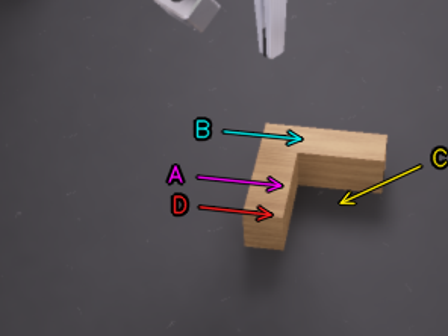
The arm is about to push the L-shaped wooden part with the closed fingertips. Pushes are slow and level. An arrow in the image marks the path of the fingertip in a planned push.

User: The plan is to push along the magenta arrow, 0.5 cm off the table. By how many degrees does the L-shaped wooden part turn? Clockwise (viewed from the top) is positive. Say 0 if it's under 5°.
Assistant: 0
